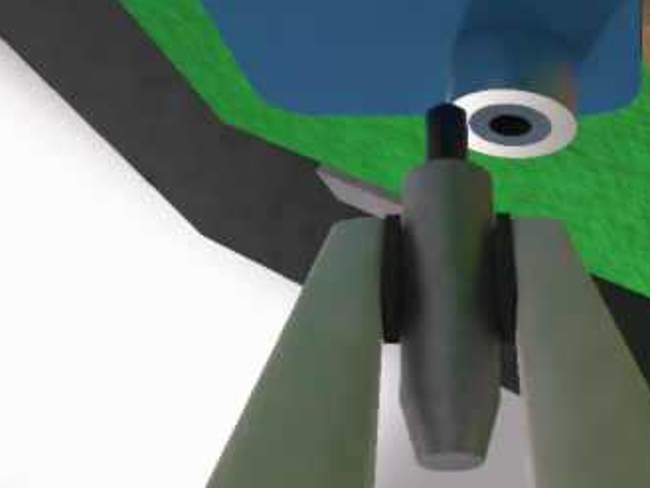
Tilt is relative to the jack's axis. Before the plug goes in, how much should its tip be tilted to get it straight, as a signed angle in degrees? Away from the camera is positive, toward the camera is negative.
-3°

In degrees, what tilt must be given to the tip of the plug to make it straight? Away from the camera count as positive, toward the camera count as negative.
-3°

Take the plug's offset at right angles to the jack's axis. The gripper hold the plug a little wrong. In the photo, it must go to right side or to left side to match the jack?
Right side

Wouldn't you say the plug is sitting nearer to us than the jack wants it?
Yes

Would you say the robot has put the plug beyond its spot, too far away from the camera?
No

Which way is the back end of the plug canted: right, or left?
It's canted right.

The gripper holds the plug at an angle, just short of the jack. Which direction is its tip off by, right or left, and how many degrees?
Left, 6 degrees

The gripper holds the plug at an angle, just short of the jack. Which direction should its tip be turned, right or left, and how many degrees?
Right, 6 degrees
